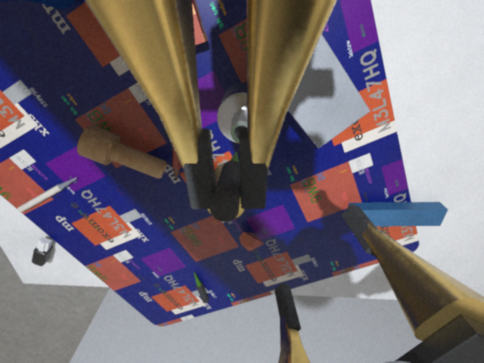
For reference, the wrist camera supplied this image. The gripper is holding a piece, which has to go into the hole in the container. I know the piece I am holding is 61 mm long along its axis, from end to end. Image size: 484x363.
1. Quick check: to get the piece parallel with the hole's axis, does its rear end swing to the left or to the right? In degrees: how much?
Right, 1°
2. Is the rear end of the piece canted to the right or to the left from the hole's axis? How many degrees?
Left, 1°
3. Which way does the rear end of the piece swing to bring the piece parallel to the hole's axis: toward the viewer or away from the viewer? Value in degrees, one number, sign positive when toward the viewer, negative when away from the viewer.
-7
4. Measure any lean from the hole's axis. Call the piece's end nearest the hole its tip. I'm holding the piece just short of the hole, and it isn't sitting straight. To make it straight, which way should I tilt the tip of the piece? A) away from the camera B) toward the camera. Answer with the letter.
B
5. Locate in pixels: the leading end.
(236, 153)
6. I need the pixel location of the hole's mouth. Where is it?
(241, 132)
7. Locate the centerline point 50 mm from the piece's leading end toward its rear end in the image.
(227, 195)
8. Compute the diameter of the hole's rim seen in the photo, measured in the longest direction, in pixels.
15 px
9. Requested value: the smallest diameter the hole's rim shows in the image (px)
14 px
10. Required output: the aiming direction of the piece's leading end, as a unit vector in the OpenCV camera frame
[0.02, -0.42, 0.91]
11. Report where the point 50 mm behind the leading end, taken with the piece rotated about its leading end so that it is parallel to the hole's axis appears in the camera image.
(229, 209)
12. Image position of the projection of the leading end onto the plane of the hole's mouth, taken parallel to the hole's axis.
(239, 129)
